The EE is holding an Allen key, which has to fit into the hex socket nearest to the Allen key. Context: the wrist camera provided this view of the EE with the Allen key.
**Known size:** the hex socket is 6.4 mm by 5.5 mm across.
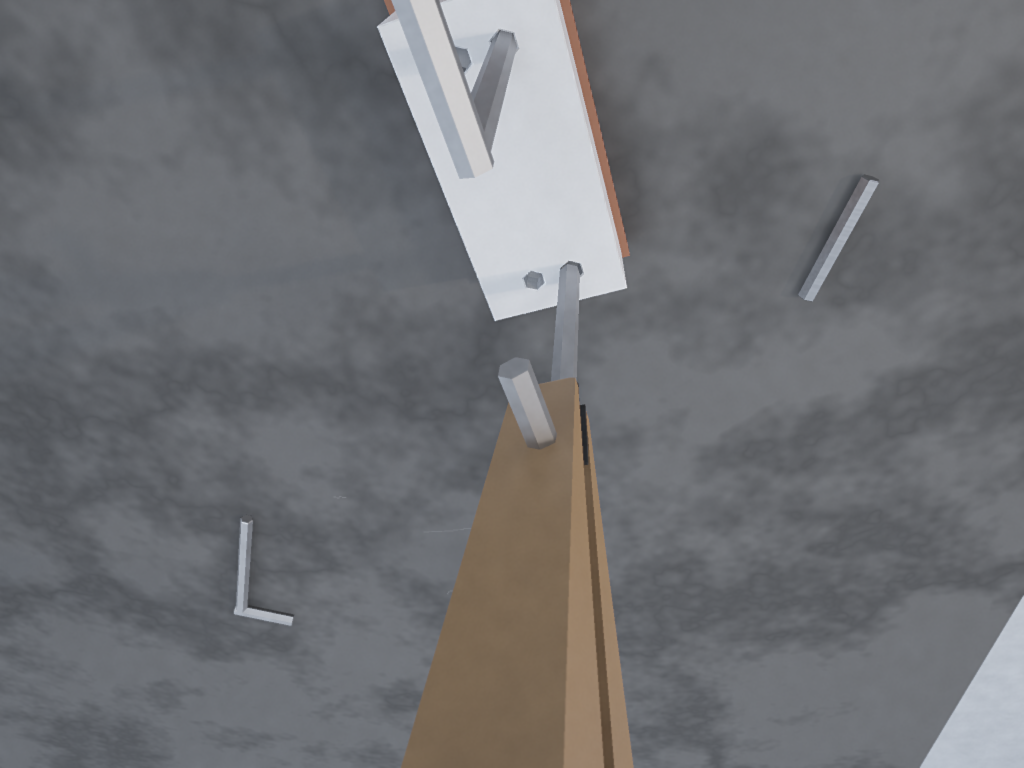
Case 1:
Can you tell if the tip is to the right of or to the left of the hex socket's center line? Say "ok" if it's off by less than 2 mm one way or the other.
ok

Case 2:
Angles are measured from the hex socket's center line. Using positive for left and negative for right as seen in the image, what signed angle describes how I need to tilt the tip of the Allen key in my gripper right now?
2°

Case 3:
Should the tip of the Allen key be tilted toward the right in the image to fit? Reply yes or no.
no

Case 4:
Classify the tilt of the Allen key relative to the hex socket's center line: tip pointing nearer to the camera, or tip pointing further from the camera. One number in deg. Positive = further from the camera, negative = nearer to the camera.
-1
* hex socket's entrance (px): [571, 271]
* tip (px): [569, 272]
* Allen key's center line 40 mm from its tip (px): [565, 356]
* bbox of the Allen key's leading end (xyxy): [560, 263, 579, 280]
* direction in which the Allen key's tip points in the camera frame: [0.09, -0.63, 0.77]
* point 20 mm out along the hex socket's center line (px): [573, 308]

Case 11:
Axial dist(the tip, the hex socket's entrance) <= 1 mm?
yes
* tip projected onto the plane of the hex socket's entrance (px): [569, 271]
